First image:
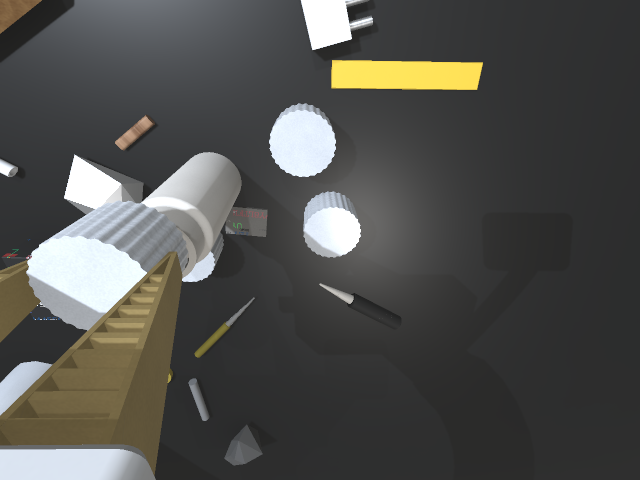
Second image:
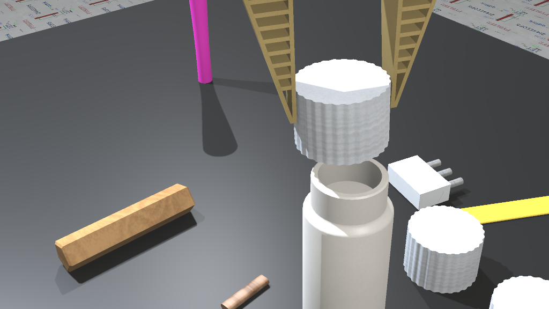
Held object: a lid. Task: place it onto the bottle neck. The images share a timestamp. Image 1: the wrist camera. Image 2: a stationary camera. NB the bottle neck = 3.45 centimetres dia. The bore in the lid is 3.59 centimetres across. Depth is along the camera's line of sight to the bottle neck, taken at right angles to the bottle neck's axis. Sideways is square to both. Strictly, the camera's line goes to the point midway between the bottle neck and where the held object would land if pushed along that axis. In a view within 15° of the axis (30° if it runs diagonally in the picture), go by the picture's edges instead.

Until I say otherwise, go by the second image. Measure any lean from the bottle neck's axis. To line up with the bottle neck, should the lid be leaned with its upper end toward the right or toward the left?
Its upper end should be leaned toward the right.

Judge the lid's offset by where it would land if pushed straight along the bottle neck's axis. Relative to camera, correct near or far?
Near

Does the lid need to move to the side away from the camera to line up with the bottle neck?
No

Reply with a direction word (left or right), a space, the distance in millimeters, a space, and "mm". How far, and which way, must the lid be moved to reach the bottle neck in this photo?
right 4.2 mm
